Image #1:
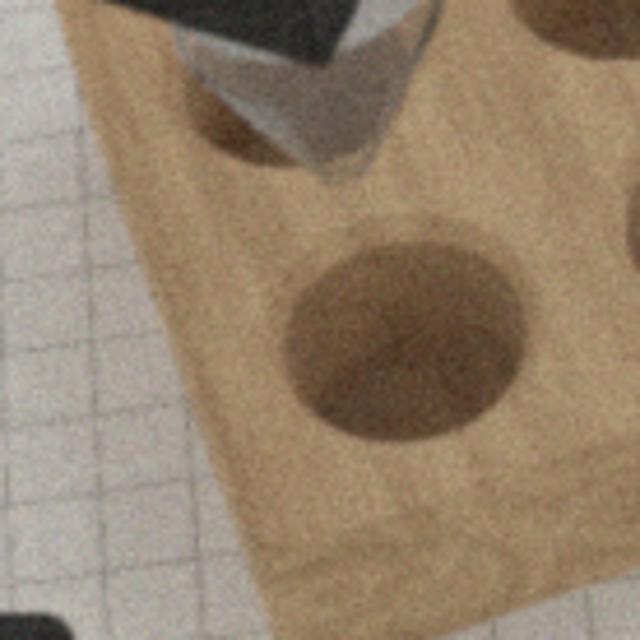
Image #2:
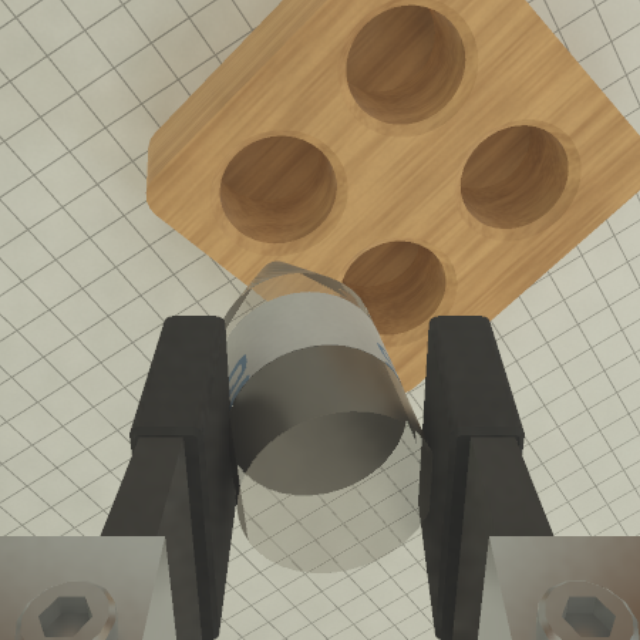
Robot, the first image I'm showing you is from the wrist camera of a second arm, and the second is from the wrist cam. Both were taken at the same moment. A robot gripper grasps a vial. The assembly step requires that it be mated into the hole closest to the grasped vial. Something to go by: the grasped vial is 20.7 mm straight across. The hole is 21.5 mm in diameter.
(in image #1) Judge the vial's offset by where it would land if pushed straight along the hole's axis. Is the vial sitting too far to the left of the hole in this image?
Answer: Yes
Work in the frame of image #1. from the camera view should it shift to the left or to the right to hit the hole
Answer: to the right
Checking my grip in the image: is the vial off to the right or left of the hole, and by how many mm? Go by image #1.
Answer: Left, 2.3 mm
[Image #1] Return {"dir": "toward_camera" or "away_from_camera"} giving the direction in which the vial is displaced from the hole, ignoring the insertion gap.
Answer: {"dir": "toward_camera"}
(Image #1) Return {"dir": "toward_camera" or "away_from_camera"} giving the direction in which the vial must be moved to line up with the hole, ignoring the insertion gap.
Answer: {"dir": "away_from_camera"}
